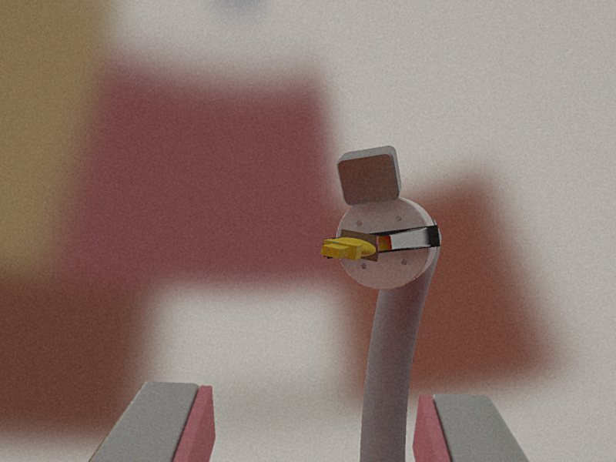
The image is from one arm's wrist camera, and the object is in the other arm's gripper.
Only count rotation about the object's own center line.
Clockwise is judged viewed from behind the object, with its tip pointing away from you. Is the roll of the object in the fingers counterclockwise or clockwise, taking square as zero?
counterclockwise

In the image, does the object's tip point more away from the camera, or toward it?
toward

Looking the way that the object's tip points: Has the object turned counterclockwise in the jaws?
yes

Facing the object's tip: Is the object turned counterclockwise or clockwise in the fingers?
clockwise

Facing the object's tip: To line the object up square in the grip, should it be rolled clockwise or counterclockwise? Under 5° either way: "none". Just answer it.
counterclockwise
